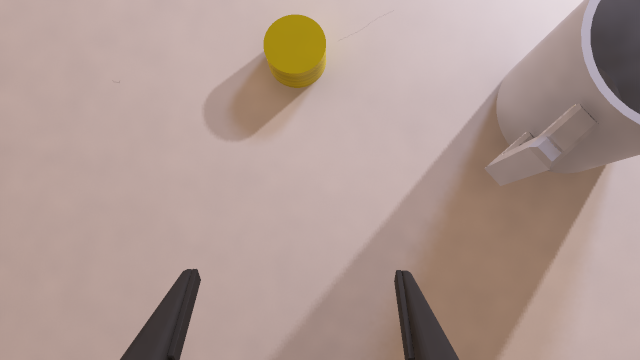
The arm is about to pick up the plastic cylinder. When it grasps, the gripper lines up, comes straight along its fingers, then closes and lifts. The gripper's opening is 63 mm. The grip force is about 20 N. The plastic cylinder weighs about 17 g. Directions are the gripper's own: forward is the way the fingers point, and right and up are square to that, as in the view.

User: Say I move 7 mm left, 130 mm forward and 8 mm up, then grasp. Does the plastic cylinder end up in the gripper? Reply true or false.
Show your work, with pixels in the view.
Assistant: Open fingertips: (237, 65) and (354, 65)
Their height above the table: 19 mm
Way in: clear.
The fingers overlap it by 5 mm from their tips.
They meet a corner or a slope.
That's too steep for friction to hold.
Answer: false
